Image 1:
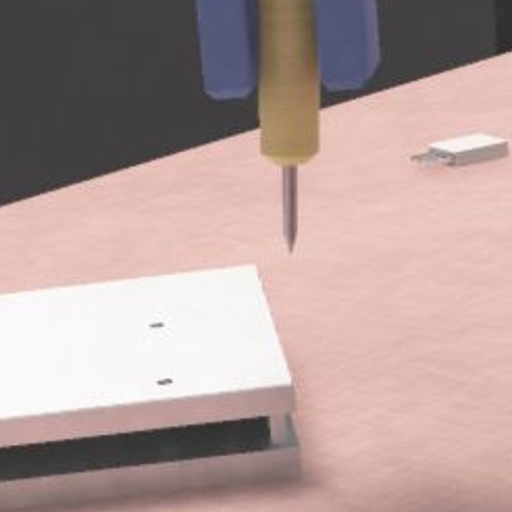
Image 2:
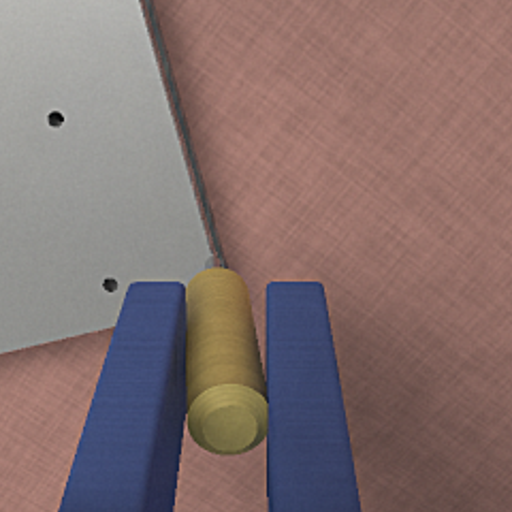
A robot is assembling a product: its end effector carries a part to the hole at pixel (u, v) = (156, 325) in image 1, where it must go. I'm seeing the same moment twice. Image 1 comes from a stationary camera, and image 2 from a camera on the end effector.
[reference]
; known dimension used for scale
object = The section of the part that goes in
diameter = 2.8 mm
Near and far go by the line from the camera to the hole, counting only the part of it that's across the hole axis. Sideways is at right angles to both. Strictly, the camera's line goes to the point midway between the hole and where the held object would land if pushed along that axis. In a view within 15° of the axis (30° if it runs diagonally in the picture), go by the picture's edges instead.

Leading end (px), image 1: [290, 254]
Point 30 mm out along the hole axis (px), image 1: [140, 180]
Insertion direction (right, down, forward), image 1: [0.12, 0.92, 0.37]
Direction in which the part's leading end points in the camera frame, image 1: [0.04, 0.92, 0.39]
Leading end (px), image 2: [212, 255]
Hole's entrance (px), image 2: [55, 119]
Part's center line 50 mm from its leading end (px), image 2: [226, 388]
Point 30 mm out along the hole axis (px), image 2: [18, 157]
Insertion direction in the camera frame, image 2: [0.00, -0.48, 0.88]
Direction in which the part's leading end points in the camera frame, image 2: [-0.08, -0.48, 0.88]
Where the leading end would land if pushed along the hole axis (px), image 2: [216, 221]
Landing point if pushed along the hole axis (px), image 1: [299, 352]
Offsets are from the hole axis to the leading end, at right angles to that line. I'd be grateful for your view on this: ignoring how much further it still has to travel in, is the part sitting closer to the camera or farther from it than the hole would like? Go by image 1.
closer
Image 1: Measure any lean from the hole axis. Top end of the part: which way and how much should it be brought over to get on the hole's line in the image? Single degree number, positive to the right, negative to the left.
-5°
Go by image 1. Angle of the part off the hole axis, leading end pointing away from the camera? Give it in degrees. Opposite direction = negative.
1
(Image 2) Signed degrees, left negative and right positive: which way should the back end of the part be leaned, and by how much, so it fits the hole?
-4°
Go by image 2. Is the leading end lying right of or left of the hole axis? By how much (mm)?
Right, 39.3 mm
